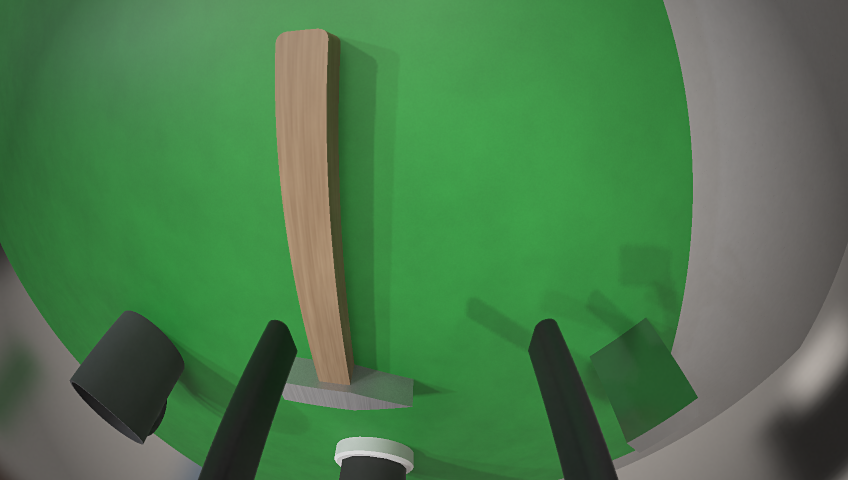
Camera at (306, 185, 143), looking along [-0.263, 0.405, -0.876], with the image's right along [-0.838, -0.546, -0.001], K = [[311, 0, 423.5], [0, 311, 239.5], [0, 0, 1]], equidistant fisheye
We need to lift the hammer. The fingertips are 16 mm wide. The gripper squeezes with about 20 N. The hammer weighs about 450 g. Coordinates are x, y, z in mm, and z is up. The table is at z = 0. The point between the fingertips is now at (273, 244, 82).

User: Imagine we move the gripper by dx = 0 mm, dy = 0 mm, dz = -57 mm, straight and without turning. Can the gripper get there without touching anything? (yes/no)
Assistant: yes

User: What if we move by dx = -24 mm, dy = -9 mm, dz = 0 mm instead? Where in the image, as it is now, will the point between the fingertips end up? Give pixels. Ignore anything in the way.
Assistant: (492, 353)

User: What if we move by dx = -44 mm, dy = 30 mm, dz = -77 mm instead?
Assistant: (453, 301)

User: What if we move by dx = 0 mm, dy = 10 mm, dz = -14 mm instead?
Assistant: (396, 328)

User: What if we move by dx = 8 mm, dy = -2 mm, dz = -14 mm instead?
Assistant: (394, 295)

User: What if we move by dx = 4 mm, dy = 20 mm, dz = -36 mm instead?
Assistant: (378, 301)

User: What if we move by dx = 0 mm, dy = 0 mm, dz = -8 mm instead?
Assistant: (410, 323)

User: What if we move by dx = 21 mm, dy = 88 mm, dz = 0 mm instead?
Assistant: (273, 420)

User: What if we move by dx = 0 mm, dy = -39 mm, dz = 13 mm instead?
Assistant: (512, 277)
